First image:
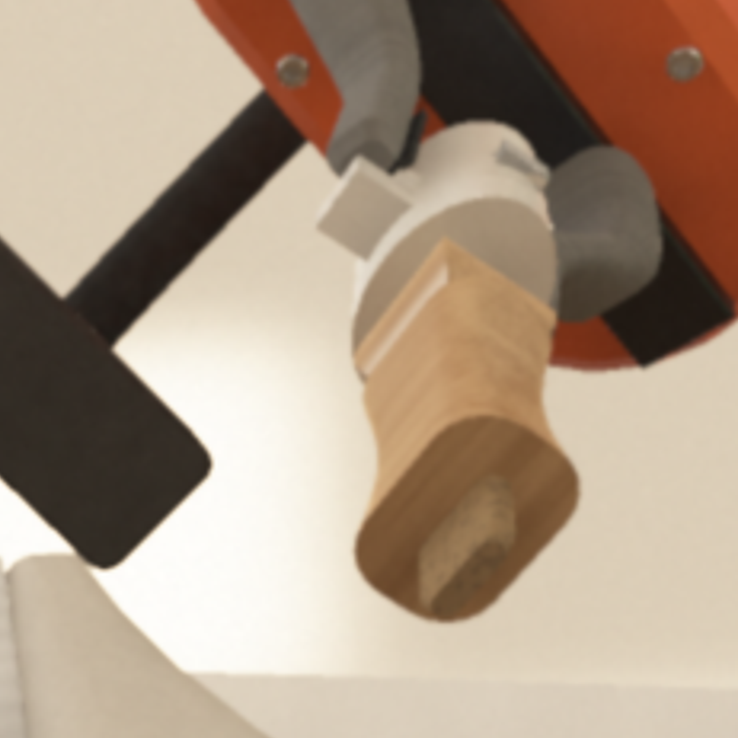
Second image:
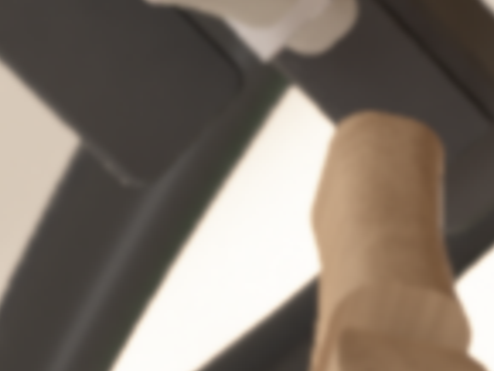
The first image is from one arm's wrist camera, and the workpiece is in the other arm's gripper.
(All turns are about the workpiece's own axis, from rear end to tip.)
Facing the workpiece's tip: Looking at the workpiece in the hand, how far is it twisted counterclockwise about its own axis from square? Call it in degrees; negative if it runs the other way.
16
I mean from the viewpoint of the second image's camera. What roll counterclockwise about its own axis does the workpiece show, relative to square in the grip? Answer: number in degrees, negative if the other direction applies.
-16
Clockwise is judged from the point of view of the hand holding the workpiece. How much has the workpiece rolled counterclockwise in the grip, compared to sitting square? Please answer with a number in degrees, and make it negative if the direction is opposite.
-16
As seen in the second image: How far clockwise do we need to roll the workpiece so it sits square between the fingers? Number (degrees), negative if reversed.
-16
